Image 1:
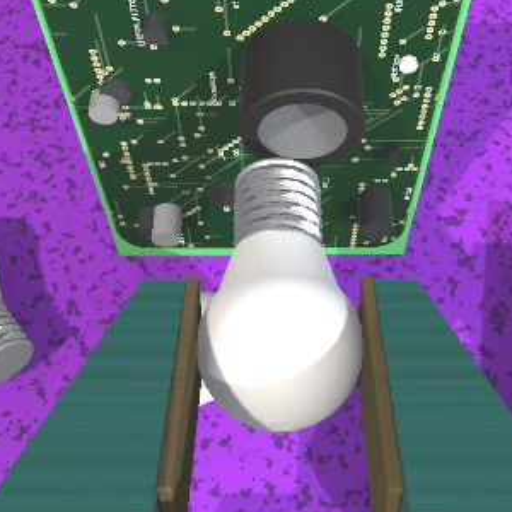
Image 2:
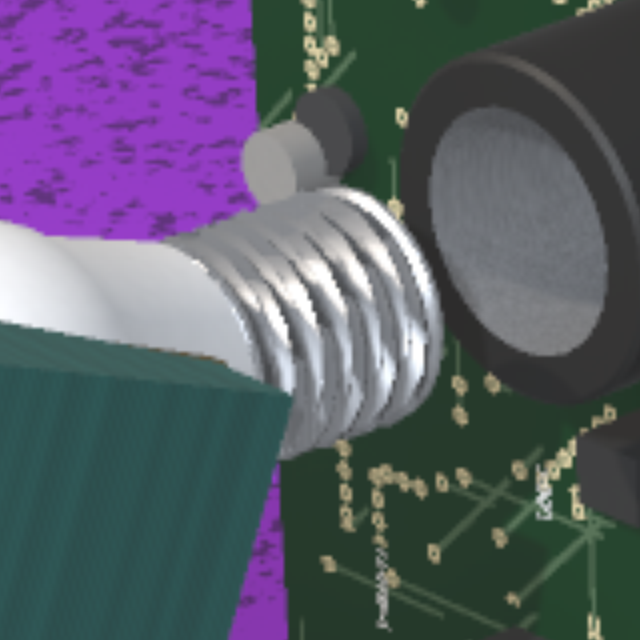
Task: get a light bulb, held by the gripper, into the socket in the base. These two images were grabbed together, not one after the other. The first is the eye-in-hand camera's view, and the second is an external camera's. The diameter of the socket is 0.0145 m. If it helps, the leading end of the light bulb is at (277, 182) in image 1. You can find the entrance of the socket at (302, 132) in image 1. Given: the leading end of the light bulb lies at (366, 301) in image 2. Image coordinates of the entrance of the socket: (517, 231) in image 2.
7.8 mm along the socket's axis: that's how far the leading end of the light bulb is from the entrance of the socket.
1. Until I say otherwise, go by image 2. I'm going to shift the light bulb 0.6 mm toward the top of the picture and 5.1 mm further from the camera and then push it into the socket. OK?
No. That move goes the wrong way. Move the light bulb 0.6 mm toward the top of the picture and 5.1 mm nearer to the camera. Then slide it straight in.
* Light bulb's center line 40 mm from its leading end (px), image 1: (281, 419)
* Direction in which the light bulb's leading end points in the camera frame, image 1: [-0.02, -0.85, 0.53]
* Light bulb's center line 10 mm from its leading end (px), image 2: (229, 347)
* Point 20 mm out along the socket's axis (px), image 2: (243, 337)
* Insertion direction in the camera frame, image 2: [0.77, -0.27, 0.58]
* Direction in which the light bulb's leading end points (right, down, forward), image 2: [0.77, -0.23, 0.60]
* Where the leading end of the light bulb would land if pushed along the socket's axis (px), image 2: (469, 261)
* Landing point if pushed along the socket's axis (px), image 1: (277, 143)
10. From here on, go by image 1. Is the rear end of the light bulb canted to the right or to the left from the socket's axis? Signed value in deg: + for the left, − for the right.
-1
